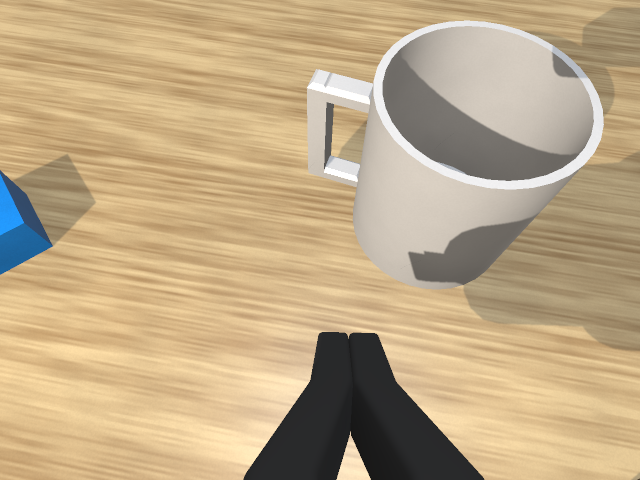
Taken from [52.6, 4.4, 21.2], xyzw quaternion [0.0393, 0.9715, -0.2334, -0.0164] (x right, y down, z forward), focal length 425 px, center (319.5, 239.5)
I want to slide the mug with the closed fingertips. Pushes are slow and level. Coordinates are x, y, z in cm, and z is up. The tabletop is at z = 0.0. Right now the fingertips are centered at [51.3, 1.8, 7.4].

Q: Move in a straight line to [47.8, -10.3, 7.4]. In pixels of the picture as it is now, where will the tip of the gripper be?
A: [394, 81]

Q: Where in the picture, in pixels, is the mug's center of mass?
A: [434, 175]

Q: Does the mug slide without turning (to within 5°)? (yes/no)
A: no

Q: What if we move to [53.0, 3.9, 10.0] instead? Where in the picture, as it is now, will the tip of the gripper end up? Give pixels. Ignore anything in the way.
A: [295, 434]

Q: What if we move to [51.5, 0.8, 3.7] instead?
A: [334, 354]

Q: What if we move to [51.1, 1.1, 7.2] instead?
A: [351, 338]
